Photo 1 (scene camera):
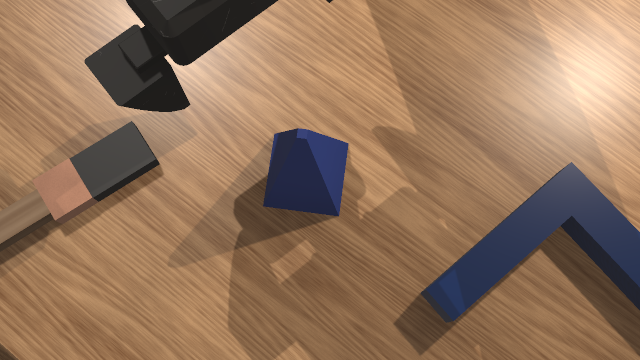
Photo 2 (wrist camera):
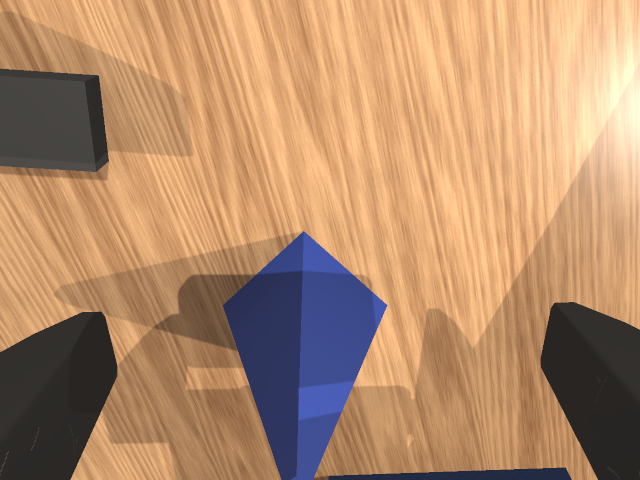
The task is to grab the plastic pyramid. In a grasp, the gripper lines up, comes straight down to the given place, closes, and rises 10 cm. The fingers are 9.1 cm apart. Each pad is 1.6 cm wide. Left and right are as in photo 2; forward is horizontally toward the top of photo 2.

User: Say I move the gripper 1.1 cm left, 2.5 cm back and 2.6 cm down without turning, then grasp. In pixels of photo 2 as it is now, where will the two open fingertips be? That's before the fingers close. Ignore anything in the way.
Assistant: (121, 357) and (451, 351)

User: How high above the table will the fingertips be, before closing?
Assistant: 6.8 cm

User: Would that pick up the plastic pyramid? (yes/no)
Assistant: no

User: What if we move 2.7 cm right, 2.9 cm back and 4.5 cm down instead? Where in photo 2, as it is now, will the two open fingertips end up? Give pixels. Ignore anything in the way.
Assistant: (265, 328) and (558, 322)

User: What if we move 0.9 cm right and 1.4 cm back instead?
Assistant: (162, 393) and (572, 385)

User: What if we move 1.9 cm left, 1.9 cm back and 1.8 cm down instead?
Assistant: (76, 358) and (431, 351)

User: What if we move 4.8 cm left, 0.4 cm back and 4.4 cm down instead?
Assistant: (2, 257) and (316, 251)
